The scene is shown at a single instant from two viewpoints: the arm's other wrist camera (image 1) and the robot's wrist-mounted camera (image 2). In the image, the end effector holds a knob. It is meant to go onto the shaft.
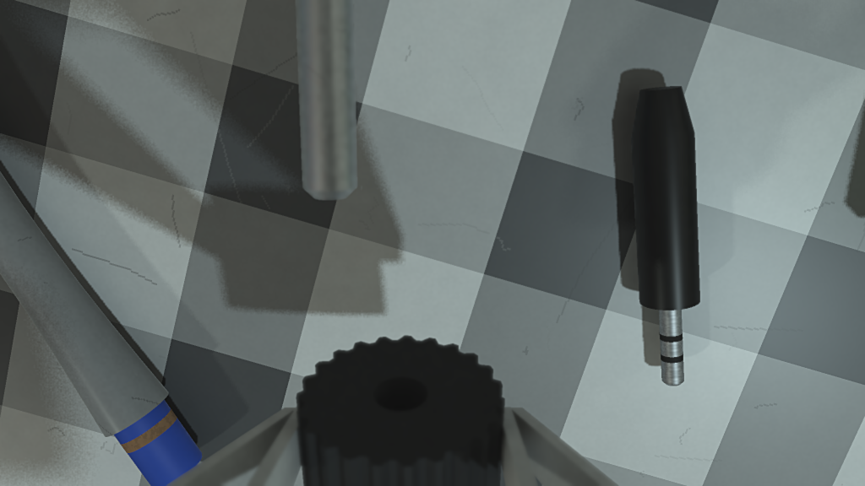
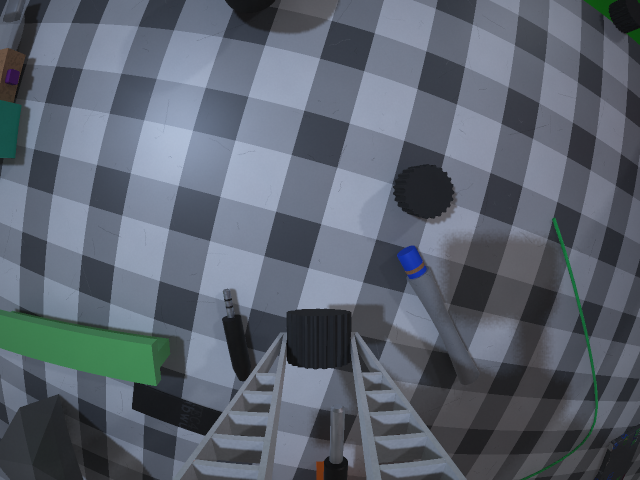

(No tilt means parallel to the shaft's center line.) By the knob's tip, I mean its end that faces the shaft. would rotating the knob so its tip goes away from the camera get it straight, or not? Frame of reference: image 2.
yes
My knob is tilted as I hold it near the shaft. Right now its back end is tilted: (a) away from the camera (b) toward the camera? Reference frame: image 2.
a
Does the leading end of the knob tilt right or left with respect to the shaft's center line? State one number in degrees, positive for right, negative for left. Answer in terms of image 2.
0
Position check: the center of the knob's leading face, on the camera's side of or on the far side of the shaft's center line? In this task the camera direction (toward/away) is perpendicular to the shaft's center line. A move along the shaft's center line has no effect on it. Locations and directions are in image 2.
Camera's side
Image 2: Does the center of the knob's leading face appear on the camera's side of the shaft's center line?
Yes
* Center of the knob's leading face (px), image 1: [400, 393]
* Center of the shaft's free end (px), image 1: [330, 197]
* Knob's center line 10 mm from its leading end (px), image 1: [402, 462]
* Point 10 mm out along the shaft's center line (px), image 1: [333, 287]
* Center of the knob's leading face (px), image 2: [319, 360]
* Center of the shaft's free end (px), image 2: [337, 406]
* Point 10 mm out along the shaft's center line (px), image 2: [338, 385]
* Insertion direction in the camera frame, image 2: [0.01, 0.99, 0.15]
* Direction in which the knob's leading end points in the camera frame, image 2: [0.00, 1.00, -0.09]
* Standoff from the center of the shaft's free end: 21.8 mm
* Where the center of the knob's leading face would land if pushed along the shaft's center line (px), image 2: [319, 408]
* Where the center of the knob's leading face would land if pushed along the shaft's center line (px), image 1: [398, 199]
